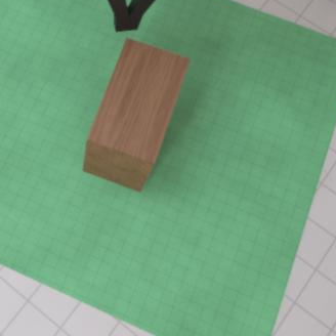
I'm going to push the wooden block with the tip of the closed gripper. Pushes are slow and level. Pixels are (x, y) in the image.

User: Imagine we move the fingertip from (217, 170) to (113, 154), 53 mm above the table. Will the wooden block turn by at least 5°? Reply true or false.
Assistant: true

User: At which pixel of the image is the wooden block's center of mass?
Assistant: (133, 117)

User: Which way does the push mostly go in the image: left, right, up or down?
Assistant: left
